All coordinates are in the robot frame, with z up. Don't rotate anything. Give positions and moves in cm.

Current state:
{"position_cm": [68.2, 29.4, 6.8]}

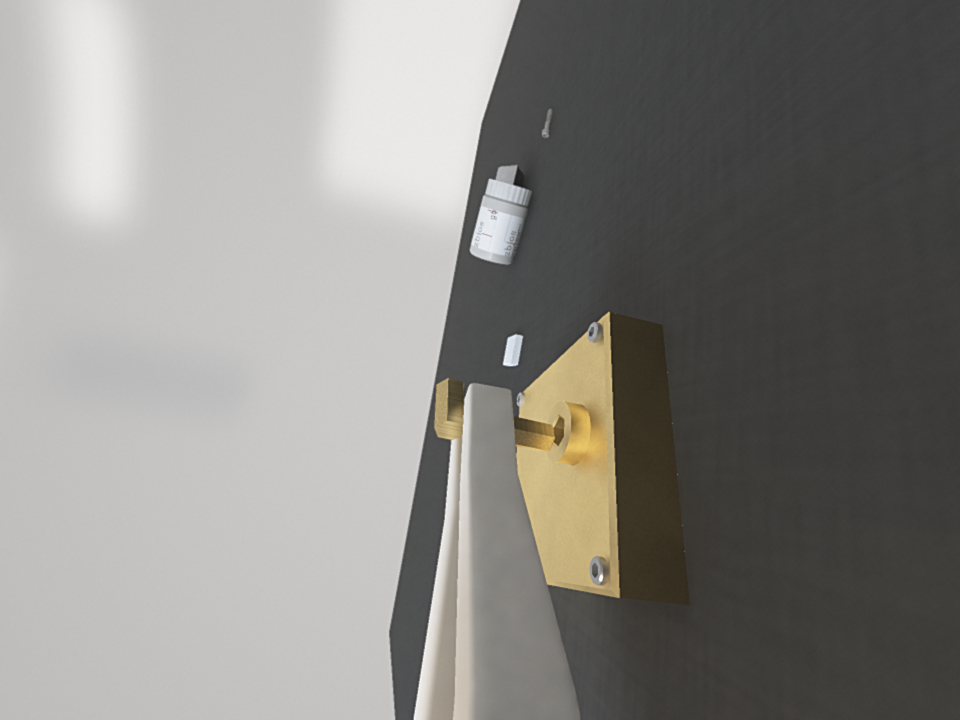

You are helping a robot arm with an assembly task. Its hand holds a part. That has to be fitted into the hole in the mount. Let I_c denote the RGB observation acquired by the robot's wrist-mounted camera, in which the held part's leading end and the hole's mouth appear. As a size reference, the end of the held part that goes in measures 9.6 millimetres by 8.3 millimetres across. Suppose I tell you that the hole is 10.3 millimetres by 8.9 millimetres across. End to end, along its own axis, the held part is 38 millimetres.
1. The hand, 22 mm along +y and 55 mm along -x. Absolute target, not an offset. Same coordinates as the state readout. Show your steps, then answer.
Now at [68.2, 29.4, 6.8]
Move by [-5.5, 2.2, 0.0]
x: 68.2 - 5.5 = 62.7
y: 29.4 + 2.2 = 31.6
z: 6.8 + 0.0 = 6.8
So: [62.7, 31.6, 6.8]
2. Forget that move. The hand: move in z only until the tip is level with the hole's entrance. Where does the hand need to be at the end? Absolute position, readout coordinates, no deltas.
[68.2, 29.4, 6.4]
